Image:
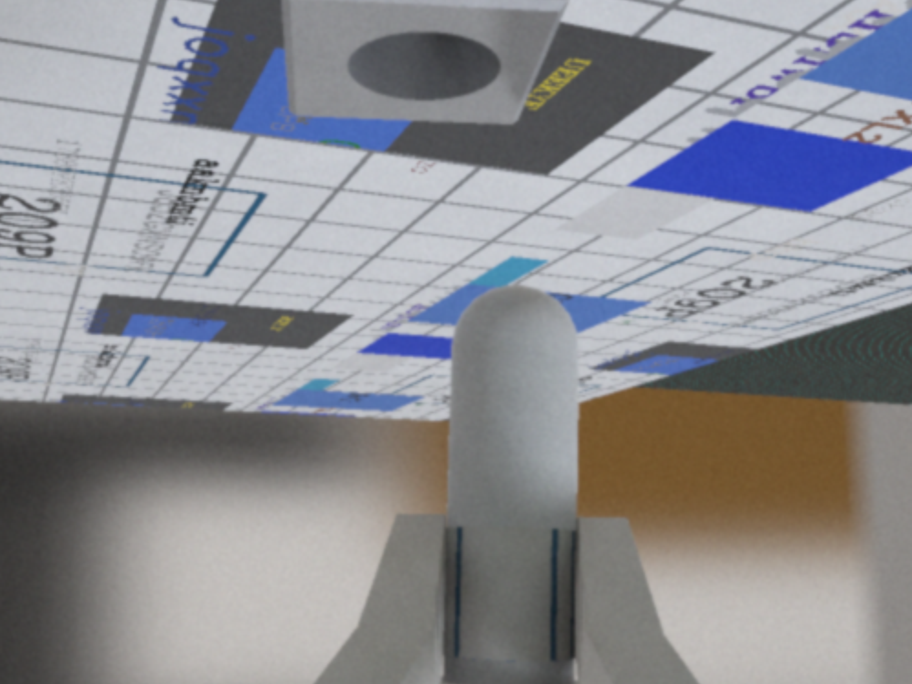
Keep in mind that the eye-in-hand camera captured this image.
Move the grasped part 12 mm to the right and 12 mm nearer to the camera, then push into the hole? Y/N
No. That move goes the wrong way. Move the grasped part 12 mm to the left and 12 mm nearer to the camera. Then slide it straight in.
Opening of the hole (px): (424,68)
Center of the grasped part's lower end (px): (516,287)
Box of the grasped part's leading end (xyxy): [503, 284, 528, 290]
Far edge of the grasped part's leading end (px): (515,290)
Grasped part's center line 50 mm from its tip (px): (508,657)
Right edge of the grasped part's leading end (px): (528,288)
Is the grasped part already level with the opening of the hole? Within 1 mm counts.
No
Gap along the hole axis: 27 mm
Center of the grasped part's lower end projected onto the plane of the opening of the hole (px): (513,103)
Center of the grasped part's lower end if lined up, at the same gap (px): (424,265)
